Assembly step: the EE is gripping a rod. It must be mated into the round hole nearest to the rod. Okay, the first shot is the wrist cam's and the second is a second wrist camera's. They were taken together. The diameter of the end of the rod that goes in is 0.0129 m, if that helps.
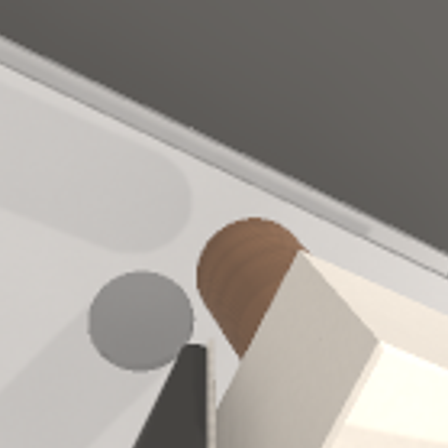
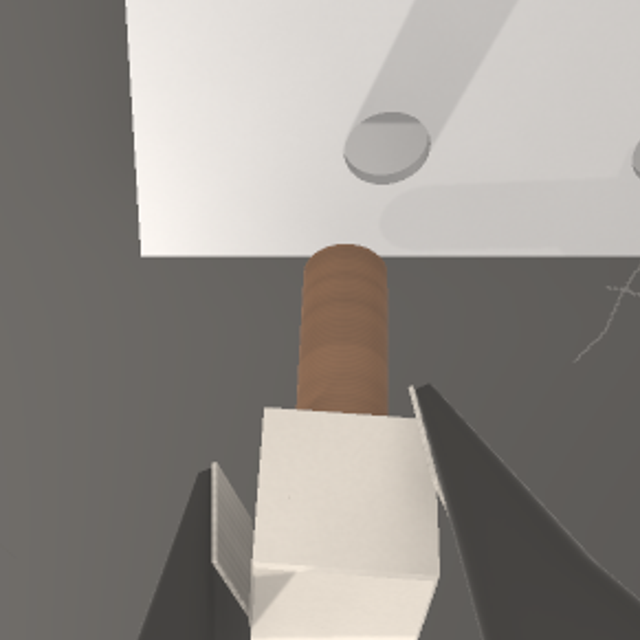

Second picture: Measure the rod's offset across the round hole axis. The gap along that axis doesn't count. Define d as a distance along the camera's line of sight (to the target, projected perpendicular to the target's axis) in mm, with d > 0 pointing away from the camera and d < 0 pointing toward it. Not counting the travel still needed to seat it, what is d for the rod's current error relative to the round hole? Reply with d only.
12.6
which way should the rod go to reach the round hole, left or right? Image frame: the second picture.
right
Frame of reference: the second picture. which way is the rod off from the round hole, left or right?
left
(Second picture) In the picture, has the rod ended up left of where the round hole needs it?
Yes
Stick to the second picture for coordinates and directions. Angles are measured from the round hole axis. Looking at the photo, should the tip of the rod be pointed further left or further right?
It should be pointed further left.
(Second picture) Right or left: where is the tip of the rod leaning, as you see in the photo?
right
